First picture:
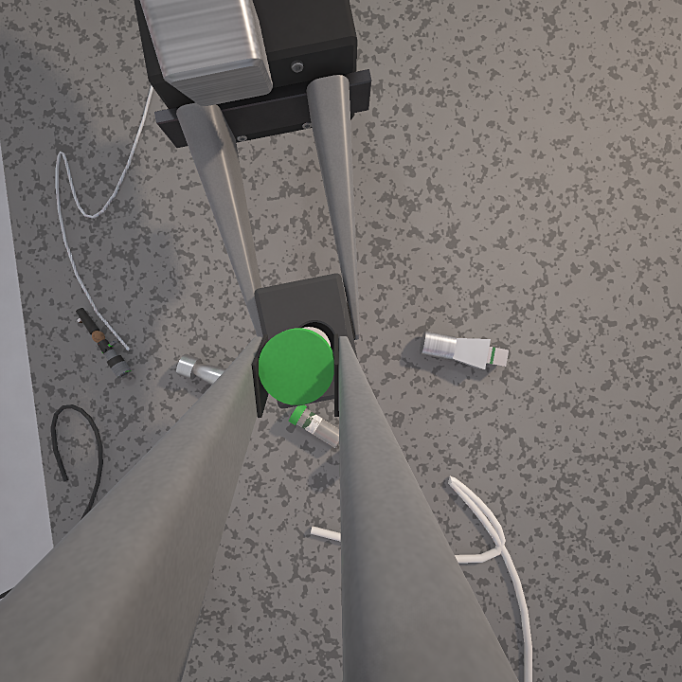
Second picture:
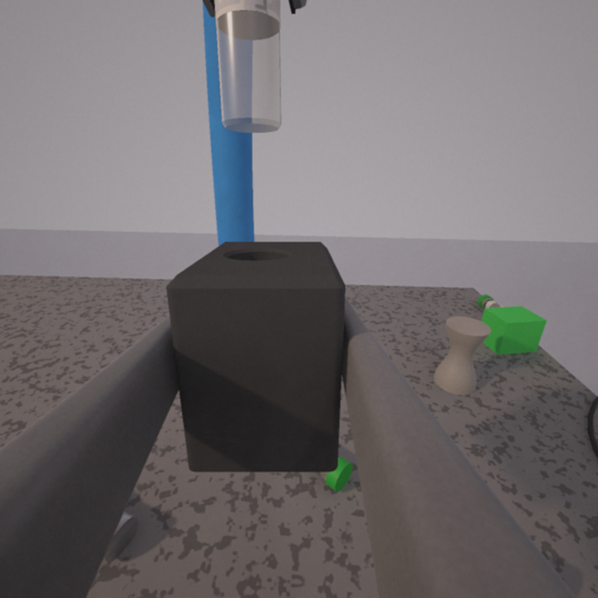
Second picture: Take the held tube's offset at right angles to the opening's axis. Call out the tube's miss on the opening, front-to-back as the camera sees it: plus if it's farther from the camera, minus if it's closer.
-1 mm
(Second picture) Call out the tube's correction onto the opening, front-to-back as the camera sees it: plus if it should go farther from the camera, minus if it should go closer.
+1 mm
